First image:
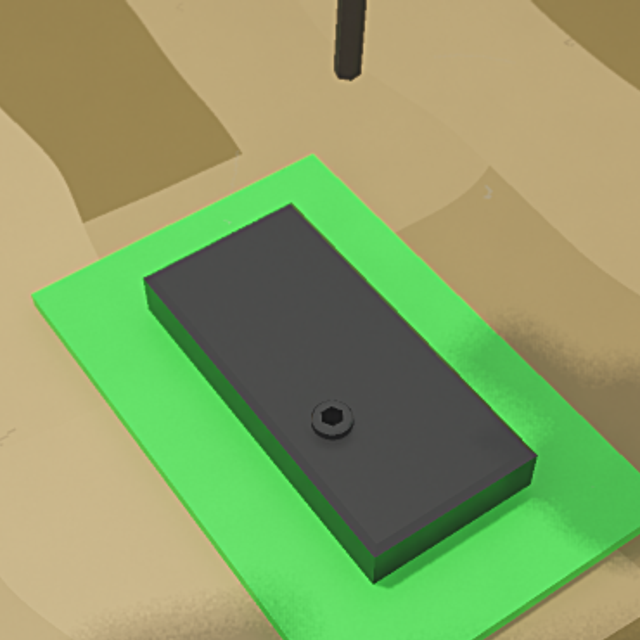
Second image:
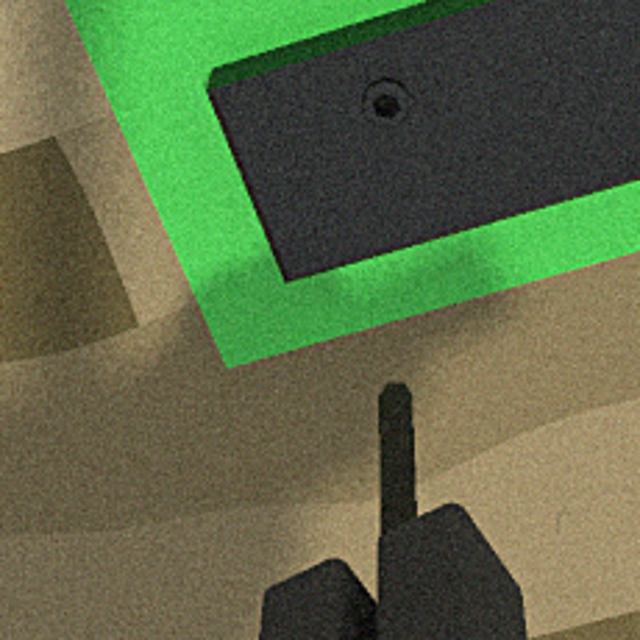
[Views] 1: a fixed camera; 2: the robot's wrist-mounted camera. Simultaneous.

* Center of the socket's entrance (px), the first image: (332, 416)
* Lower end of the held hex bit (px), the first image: (347, 73)
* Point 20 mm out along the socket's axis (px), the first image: (332, 354)
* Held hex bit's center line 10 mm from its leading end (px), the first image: (351, 15)
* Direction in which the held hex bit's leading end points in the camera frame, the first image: [-0.01, 0.59, 0.81]
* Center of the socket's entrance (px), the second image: (386, 106)
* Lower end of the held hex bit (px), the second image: (395, 393)
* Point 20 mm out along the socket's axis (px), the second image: (386, 155)
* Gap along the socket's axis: 84.6 mm
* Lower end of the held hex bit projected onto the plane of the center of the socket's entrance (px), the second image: (391, 118)
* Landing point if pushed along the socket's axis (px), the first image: (341, 410)

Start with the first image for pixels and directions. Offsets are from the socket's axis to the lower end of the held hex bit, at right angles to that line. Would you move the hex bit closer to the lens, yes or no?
Yes

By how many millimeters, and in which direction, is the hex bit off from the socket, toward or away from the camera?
1.6 mm away from the camera

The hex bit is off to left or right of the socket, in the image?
Right

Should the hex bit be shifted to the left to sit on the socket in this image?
Yes

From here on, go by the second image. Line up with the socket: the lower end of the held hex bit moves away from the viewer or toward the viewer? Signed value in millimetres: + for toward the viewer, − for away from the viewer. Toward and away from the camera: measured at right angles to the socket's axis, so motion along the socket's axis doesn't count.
2.3

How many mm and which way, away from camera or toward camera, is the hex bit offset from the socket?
2.3 mm away from the camera.

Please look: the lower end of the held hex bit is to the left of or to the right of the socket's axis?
Right
